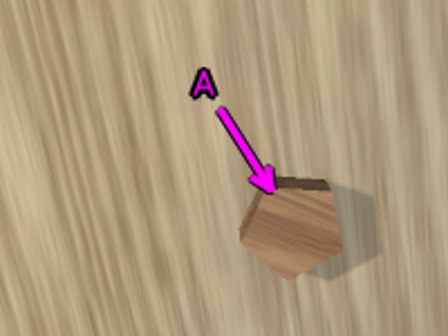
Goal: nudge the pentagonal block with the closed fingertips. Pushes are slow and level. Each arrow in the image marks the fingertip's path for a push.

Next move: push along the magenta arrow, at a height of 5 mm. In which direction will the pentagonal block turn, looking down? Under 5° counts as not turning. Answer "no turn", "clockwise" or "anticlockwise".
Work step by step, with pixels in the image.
The push goes from [221, 111] to [270, 188].
In the image, it goes mostly down.
The center of mass is at [291, 224].
The push's line passes through the center of mass.
Pushing down, through the center of mass, slides it with almost no turn.
Answer: no turn
